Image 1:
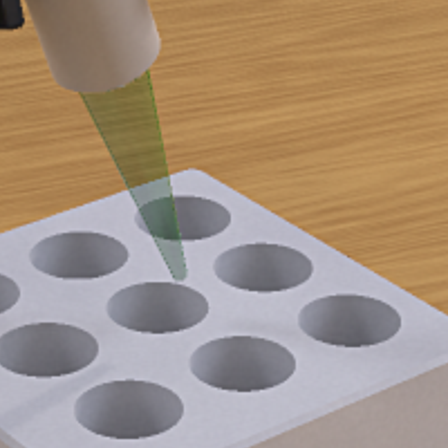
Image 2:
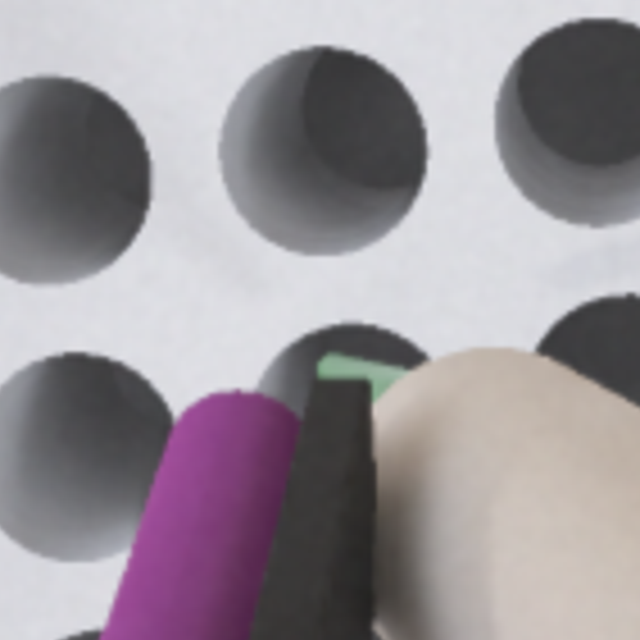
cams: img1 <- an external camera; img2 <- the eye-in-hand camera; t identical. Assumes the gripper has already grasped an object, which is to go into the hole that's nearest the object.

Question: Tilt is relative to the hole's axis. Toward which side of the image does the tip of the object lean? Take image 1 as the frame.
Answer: Right

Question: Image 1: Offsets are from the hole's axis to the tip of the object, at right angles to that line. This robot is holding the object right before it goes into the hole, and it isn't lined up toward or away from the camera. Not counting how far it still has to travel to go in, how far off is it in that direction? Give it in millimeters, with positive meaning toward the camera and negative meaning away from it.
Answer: +4 mm

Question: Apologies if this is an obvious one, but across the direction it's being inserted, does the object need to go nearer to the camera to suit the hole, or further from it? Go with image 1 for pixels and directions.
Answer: further

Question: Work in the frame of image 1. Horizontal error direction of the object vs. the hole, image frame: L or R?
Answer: R

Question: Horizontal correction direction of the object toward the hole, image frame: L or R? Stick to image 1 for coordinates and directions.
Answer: L

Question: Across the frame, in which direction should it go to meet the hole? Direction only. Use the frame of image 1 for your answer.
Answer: left

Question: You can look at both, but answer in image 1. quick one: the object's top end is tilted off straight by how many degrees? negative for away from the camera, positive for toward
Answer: +11.8°

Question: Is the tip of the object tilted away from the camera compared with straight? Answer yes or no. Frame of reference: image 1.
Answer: yes
